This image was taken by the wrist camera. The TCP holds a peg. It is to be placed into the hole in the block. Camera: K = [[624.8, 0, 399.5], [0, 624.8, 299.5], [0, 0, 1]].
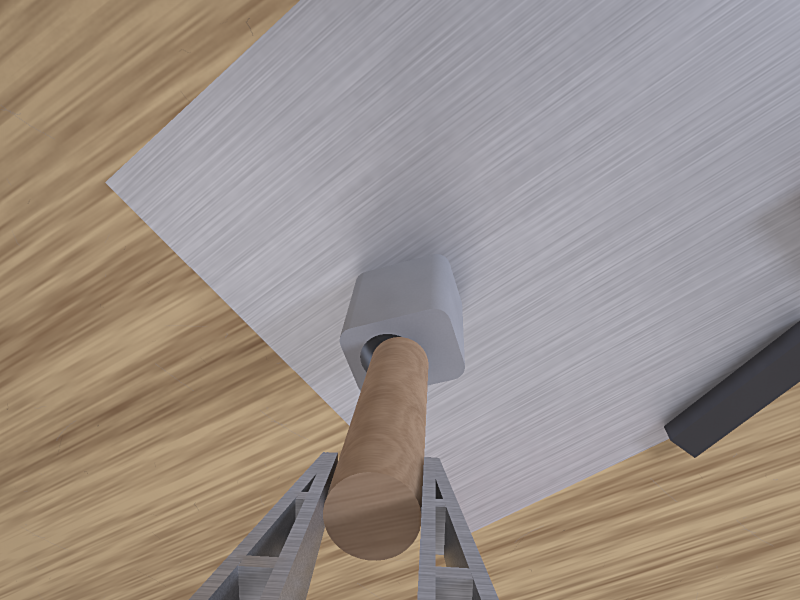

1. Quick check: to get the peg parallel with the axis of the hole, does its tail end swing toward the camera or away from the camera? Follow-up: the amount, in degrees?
15 deg away

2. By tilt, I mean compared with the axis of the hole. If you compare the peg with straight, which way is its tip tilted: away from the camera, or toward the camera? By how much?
Away from the camera, 15 degrees

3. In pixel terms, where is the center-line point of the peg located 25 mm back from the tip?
(395, 385)

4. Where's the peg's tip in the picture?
(399, 364)

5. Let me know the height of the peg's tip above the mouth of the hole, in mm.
11.1

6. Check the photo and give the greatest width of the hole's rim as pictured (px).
58

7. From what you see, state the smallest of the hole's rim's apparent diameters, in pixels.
48

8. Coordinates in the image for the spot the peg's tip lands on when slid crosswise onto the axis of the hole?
(387, 372)

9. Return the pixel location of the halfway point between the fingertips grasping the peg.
(380, 467)

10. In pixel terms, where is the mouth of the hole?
(389, 358)

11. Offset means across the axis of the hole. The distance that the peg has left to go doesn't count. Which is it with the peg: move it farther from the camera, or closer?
Move it farther from the camera, 5.0 mm.

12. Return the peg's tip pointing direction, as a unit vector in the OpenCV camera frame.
[0.06, -0.23, 0.97]
